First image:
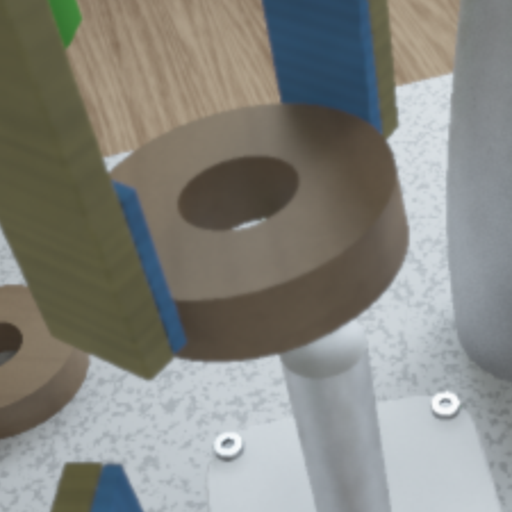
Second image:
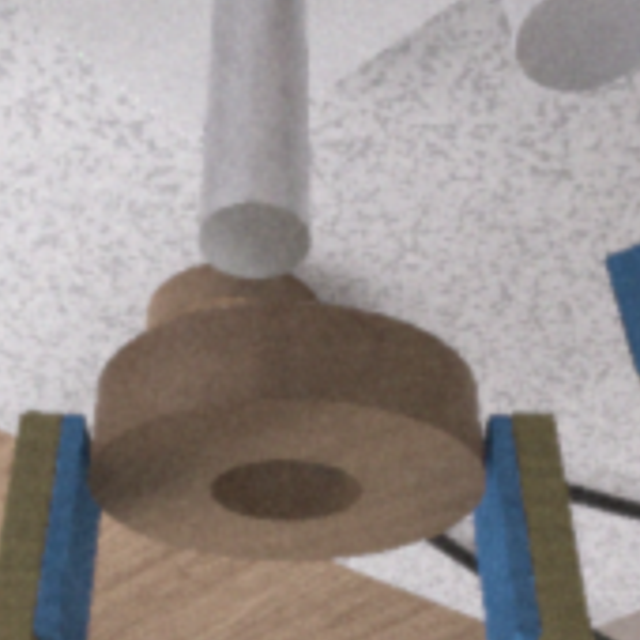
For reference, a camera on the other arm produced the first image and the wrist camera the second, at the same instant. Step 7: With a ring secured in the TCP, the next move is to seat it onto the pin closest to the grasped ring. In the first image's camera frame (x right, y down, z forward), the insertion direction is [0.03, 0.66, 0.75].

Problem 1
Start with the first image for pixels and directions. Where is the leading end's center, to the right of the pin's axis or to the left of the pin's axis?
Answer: left

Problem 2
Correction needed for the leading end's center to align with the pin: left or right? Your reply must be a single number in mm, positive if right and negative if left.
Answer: +5.9

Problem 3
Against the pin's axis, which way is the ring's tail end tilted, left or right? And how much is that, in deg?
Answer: 4 deg left

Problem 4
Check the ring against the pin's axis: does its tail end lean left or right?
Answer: left

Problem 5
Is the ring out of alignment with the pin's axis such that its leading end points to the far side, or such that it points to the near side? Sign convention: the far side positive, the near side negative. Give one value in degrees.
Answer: -5
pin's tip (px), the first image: (322, 344)
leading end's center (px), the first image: (259, 255)
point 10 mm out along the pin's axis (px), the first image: (313, 296)
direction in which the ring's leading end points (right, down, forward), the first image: [0.13, 0.70, 0.70]
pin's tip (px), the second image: (254, 241)
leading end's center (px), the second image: (286, 401)
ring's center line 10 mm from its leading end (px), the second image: (286, 487)
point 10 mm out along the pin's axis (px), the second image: (253, 309)
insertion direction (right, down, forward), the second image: [0.01, -0.78, 0.63]
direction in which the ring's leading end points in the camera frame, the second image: [0.02, -0.84, 0.54]
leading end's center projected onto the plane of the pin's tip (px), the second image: (286, 267)
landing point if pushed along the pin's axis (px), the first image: (282, 350)

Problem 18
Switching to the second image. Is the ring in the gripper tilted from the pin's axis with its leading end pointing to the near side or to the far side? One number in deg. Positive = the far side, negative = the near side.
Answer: -6

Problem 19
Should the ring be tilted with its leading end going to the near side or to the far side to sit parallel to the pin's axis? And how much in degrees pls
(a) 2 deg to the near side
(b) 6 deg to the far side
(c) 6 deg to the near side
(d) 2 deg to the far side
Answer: b
